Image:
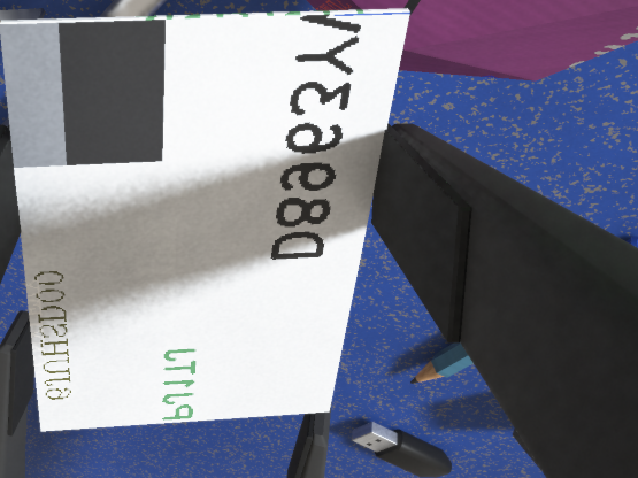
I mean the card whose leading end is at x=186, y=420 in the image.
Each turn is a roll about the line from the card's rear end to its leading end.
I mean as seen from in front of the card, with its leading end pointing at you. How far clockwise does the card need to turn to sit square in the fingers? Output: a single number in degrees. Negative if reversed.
-5

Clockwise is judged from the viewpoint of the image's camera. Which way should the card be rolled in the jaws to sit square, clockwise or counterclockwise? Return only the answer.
clockwise

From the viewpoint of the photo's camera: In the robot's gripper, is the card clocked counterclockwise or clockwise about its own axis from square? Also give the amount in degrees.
5° counterclockwise

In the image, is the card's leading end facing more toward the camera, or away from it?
away

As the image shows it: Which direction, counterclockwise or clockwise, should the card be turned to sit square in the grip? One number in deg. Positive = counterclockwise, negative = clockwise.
-5
